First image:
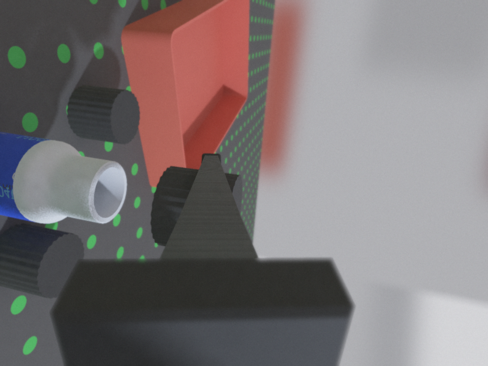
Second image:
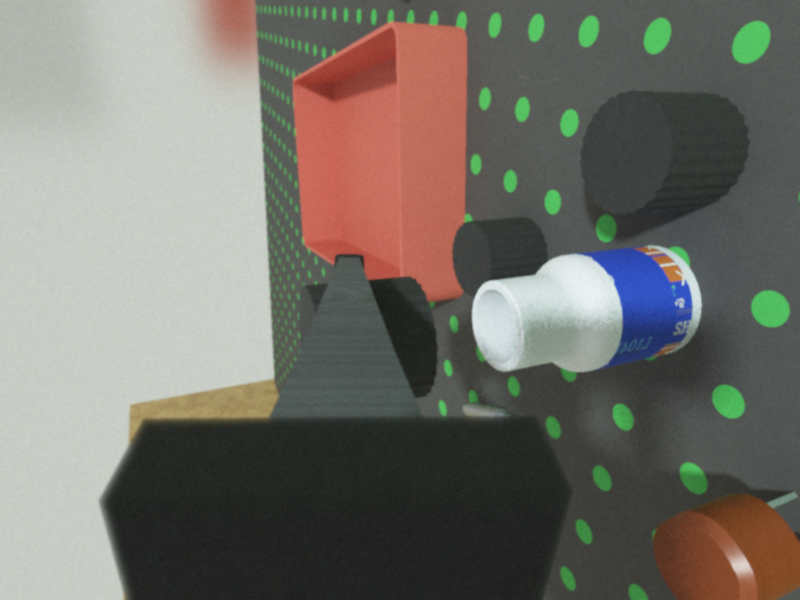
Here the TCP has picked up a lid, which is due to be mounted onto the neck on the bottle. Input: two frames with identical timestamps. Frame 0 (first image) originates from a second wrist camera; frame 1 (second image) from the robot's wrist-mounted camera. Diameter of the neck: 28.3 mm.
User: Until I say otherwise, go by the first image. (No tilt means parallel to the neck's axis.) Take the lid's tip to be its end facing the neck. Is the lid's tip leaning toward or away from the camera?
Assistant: It's leaning toward the camera.
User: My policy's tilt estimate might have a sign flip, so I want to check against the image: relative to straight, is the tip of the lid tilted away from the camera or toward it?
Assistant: The tip is tilted toward the camera.
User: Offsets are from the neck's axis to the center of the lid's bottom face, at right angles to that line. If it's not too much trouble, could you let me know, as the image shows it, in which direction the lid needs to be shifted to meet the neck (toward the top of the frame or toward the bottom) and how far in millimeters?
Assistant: Toward the top of the frame, 1 mm
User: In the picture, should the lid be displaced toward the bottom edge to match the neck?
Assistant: No
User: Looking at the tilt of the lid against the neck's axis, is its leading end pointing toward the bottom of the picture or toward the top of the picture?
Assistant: down
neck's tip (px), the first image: (110, 192)
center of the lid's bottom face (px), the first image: (167, 205)
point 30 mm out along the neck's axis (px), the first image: (172, 203)
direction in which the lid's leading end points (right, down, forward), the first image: [-0.98, -0.13, 0.13]
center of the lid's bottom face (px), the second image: (413, 336)
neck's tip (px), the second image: (495, 326)
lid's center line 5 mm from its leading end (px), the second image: (397, 338)
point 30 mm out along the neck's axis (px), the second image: (406, 341)
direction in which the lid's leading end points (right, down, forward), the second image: [0.94, -0.10, 0.32]
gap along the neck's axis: 28 mm
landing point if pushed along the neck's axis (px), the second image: (495, 322)
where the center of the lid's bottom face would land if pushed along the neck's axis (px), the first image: (110, 195)
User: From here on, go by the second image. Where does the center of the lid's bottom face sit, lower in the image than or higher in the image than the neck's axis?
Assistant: higher
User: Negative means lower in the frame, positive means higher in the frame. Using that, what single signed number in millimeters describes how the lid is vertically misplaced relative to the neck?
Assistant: +1 mm
